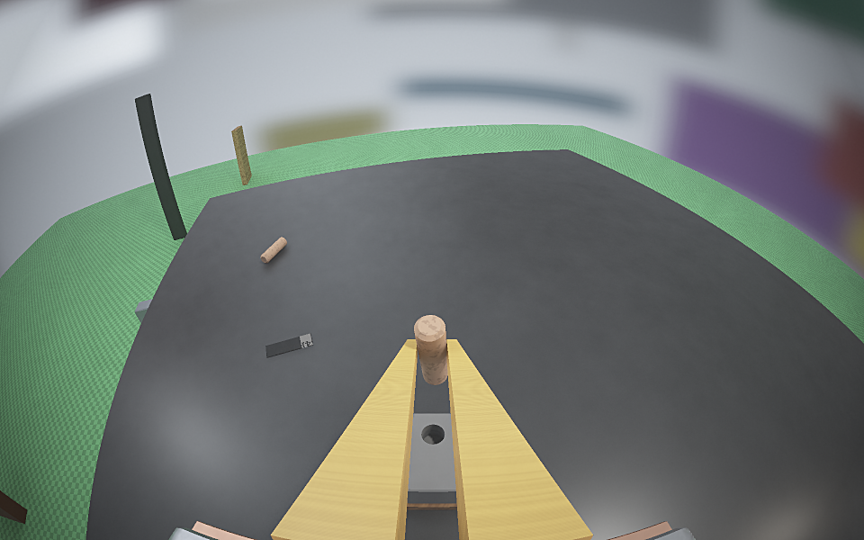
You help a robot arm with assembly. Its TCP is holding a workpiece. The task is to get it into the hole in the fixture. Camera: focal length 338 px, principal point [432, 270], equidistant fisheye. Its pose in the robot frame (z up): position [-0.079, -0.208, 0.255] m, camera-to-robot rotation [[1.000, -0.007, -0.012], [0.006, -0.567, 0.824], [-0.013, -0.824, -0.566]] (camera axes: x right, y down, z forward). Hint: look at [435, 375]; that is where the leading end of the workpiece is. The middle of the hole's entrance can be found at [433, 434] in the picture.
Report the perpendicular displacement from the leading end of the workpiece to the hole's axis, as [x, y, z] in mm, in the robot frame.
[-1.7, -17.2, 0.0]

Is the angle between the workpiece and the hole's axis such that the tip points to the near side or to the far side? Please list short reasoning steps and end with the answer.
Tip at [435, 375]
50 mm back along its center line: [429, 328]
If it were straight, that would be at [434, 310]
The difference has a component of 16.2 px to the near side
At about 1.47 px/mm, that's 16.2 / 1.47 = 11.0 mm
Its tail end leans asin(11.0 / 50) = 13° that way, so its tip points to the far side
=> Far side

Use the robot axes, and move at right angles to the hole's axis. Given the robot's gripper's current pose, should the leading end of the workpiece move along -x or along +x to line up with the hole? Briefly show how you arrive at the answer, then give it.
Move right ≈ -2.0 mm, along [1.00, 0.01, 0.00]
Move to the far side ≈ -17.2 mm, along [-0.01, 1.00, 0.00]
x: -2.0 × 1.0 + -17.2 × -0.01 = -1.8 mm
=> -x

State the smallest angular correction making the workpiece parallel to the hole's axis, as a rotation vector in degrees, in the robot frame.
[-13, 3, 0]

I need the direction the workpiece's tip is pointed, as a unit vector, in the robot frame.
[0.05, 0.22, -0.97]

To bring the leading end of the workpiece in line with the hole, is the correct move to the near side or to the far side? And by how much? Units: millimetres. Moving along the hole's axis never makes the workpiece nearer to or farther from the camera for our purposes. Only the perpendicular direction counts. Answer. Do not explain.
17.2 mm to the near side

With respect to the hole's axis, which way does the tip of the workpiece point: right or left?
Right

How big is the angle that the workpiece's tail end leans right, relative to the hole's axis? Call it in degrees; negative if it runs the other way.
-3
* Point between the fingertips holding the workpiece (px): [431, 345]
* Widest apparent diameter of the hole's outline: 23 px
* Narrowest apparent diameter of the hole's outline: 20 px
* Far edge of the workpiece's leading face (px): [435, 367]
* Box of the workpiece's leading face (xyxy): [426, 367, 444, 383]
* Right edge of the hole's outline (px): [444, 434]
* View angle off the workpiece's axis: 25°
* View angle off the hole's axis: 28°
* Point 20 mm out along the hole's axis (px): [432, 418]
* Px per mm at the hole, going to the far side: 1.4
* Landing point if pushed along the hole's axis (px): [435, 411]
